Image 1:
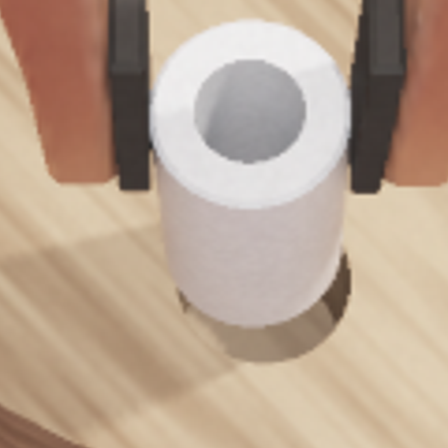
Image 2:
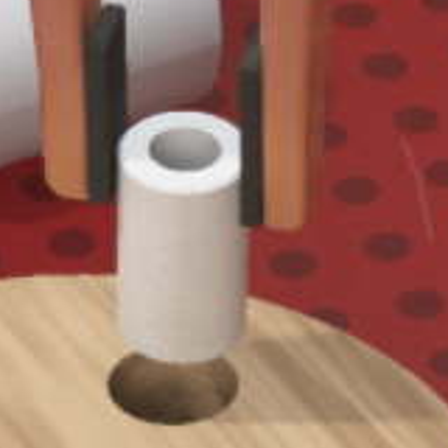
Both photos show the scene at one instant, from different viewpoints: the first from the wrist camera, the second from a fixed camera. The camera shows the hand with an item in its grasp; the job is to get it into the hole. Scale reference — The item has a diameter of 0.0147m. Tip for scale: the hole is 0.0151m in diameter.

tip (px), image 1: (253, 242)
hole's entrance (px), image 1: (263, 279)
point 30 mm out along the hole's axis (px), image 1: (275, 144)
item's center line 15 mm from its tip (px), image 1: (251, 167)
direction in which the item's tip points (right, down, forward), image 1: [0.01, 0.23, 0.97]
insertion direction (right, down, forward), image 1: [-0.03, 0.20, 0.98]
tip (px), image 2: (182, 321)
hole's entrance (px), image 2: (173, 384)
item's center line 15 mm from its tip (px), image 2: (183, 219)
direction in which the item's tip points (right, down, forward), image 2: [-0.10, 0.74, 0.66]
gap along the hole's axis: 9.3 mm
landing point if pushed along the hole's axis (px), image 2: (182, 385)
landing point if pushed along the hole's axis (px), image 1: (250, 279)
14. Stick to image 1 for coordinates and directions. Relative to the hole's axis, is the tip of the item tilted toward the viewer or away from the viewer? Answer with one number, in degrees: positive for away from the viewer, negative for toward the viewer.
-2
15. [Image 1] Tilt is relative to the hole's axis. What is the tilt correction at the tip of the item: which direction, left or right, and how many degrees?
Left, 2°
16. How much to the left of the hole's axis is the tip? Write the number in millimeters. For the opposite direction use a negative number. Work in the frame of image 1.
+1.2
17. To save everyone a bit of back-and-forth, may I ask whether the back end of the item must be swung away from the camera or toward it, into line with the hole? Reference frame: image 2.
Away
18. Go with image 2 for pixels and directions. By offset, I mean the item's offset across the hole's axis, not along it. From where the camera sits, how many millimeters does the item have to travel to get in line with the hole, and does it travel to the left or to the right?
1.1 mm, to the left
